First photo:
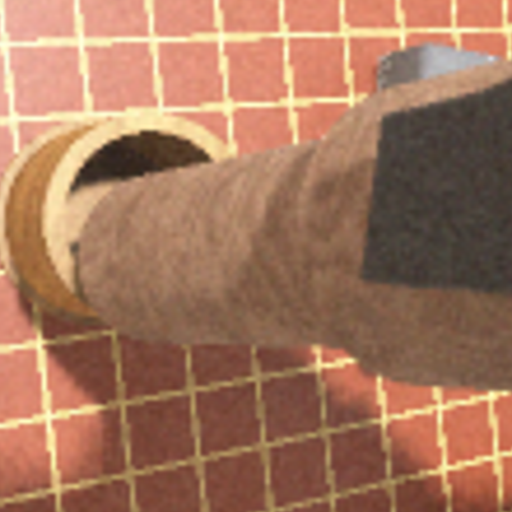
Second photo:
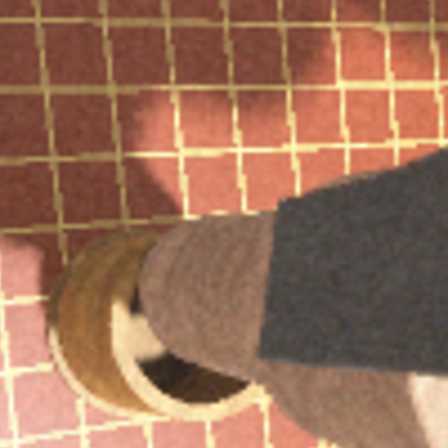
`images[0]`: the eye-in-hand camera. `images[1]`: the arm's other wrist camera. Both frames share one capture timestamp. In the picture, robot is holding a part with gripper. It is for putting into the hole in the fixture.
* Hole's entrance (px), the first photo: [154, 219]
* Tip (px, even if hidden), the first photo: [154, 259]
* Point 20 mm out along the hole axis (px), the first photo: [189, 218]
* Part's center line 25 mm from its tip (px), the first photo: [218, 253]
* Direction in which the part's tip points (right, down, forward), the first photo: [-0.63, 0.06, 0.77]
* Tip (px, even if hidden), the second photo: [210, 289]
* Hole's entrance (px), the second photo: [203, 325]
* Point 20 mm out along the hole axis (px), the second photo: [246, 326]
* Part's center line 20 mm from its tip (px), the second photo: [241, 293]
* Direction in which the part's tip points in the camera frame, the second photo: [-0.40, -0.06, 0.91]
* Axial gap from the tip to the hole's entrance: 2.1 mm
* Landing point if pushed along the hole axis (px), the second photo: [206, 290]
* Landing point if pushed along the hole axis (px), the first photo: [150, 258]
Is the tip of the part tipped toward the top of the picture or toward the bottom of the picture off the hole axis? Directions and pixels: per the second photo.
Up
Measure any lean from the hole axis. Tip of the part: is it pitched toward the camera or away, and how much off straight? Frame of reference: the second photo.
Away, 7.8°
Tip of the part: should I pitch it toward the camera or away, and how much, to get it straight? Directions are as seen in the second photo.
Toward, 7.8°
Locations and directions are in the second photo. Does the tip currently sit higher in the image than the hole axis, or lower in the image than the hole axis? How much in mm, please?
7.3 mm higher
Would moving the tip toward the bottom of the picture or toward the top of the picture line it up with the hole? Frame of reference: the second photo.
Down
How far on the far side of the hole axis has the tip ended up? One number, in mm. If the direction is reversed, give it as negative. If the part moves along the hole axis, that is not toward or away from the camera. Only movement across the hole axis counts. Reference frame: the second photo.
0.8
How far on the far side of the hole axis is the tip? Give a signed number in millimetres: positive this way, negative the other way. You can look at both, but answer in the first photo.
-0.6
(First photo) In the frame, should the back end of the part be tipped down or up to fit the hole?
down
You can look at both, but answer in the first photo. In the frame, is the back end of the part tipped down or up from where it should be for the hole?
up
